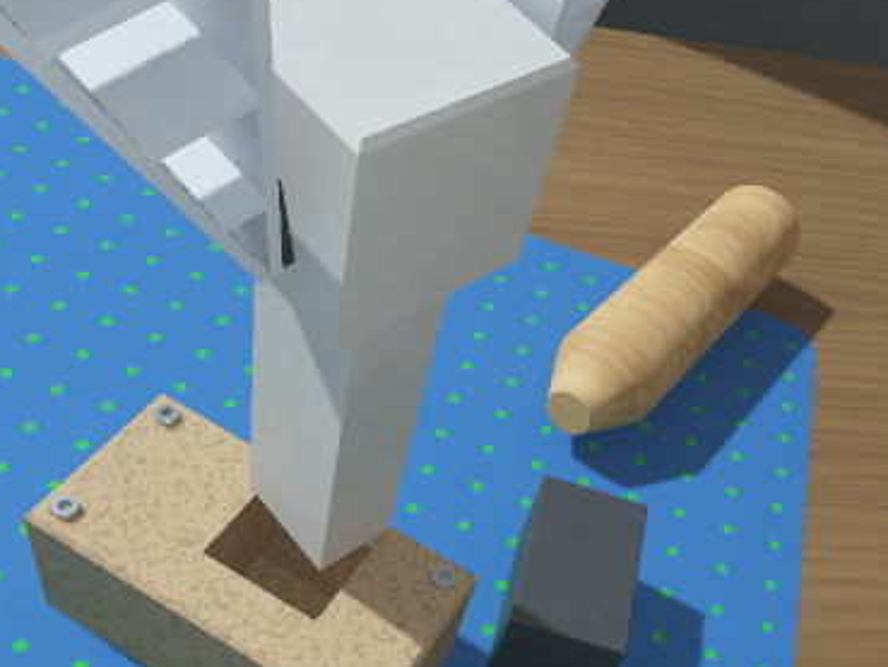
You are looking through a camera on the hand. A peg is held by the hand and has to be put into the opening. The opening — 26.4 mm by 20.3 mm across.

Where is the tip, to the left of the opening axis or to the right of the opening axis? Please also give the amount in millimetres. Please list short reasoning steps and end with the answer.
Tip at (319, 508), opening at (288, 550)
Gap along the axis ≈ 2.1 mm
Pushed straight in, it lands at (318, 514)
Its miss has a component of 25.9 px to the right
Scale that way ≈ 5.05 px/mm
Offset = 25.9 / 5.05 = 5.1 mm
Final answer: Right, 5.1 mm

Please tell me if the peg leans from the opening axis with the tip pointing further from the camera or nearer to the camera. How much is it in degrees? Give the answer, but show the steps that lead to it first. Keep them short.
If it were straight, the peg would be seen about 36° from end-on
It's seen about 32° from end-on
Its top leans 36 - 32 = 4° nearer to the camera, so its tip points further from the camera
Final answer: Further, 4°

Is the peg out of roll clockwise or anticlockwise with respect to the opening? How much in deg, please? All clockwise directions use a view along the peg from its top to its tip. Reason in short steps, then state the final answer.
Across its tip, its midline runs from (286, 528) to (351, 490)
Matched to the opening, that would run from (296, 536) to (341, 481)
So it's rolled about 19° clockwise
Final answer: Clockwise, 19°

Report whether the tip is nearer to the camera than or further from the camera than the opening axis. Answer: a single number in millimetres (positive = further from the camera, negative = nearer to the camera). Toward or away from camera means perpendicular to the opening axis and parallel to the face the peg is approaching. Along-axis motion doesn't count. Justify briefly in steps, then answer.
Tip at (319, 508), opening at (288, 550)
Gap along the axis ≈ 2.1 mm
Pushed straight in, it lands at (318, 514)
Its miss has a component of 39.1 px further from the camera
Scale that way ≈ 4.11 px/mm
Offset = 39.1 / 4.11 = 9.5 mm
Final answer: 9.5
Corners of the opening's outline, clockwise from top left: (264, 485), (372, 549), (315, 621), (201, 552)
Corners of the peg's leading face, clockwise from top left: (254, 488), (319, 452), (384, 528), (320, 568)
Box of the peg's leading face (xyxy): [254, 452, 384, 568]
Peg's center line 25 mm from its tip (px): (329, 437)
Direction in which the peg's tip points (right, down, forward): [-0.19, 0.51, 0.84]
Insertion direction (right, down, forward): [-0.19, 0.57, 0.80]
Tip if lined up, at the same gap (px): (289, 544)
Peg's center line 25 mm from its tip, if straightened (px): (330, 428)
